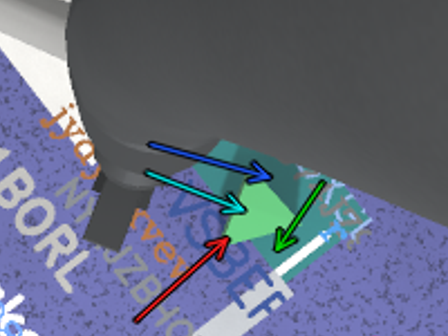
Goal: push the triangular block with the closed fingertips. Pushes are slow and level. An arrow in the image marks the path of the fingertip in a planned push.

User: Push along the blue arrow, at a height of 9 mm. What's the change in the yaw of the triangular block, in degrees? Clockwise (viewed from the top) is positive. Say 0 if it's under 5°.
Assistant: 41
